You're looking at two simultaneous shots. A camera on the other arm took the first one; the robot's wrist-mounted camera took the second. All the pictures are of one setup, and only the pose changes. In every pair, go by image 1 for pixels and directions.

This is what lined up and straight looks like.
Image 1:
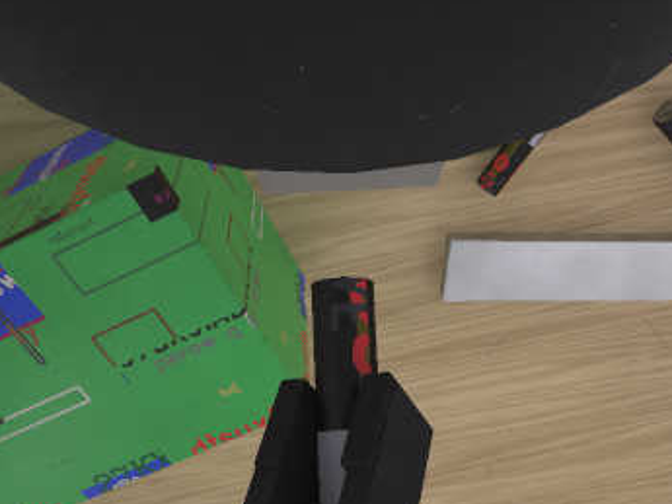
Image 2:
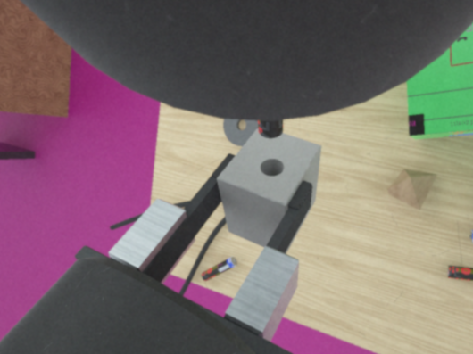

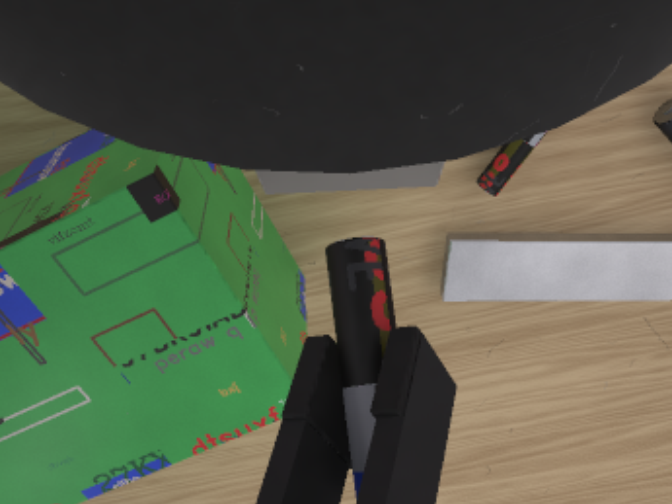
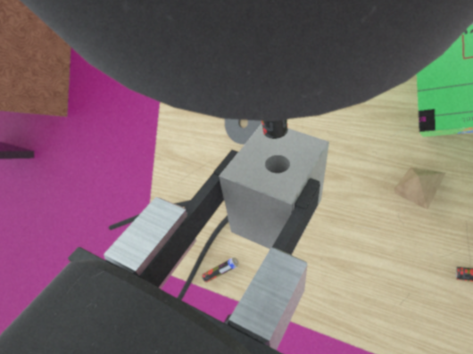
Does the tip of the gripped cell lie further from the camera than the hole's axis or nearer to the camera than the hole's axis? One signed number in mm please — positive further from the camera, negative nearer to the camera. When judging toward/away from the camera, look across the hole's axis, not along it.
3.5
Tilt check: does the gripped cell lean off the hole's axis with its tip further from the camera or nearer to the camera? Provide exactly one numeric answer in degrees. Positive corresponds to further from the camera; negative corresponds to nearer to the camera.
0.2
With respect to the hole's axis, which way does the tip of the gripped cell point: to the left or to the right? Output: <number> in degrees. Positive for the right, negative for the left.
-4.5
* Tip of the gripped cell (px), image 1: (354, 243)
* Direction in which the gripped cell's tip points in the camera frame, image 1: [-0.13, -0.99, 0.11]

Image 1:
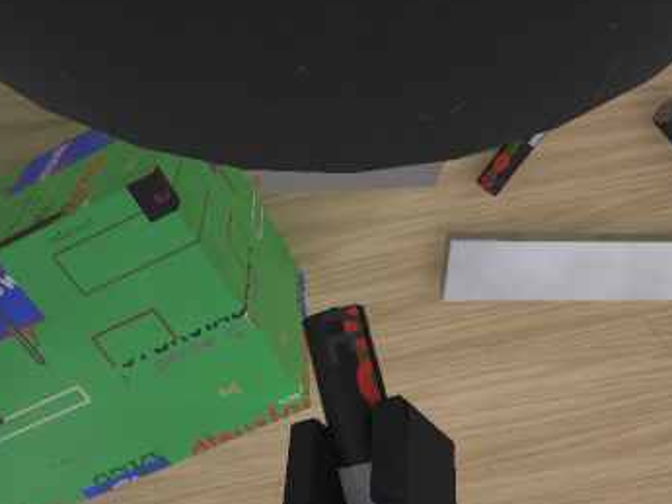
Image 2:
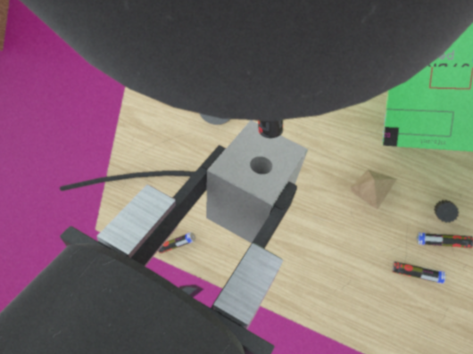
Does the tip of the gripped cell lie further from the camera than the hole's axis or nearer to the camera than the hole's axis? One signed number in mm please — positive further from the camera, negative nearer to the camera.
-2.9
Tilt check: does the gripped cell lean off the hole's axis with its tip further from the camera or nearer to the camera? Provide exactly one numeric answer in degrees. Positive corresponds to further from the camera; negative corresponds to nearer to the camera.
1.1
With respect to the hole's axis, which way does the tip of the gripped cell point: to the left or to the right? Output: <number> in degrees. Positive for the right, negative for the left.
-11.6
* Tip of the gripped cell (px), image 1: (332, 312)
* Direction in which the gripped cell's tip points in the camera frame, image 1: [-0.25, -0.96, 0.12]
